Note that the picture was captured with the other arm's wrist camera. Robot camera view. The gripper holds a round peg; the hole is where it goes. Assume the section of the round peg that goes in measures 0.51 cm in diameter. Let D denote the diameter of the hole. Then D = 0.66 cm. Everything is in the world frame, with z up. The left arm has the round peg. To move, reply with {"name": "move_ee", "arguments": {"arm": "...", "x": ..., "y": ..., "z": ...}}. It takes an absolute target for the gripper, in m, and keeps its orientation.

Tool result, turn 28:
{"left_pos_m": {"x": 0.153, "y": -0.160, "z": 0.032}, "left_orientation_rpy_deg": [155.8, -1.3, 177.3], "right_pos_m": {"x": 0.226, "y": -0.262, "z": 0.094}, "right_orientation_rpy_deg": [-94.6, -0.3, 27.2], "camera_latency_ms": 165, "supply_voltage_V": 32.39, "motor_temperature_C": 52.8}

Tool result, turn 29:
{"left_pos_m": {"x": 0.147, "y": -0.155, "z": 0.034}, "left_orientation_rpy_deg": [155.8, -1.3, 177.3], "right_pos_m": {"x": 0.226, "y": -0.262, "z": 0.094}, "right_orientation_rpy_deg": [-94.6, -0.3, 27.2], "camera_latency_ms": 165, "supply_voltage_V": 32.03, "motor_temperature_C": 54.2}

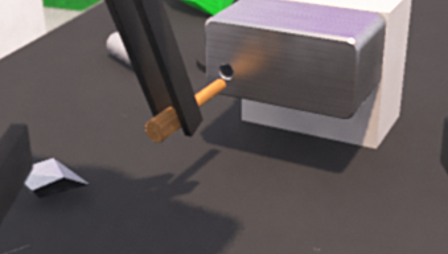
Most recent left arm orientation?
[155.8, -1.3, 177.3]
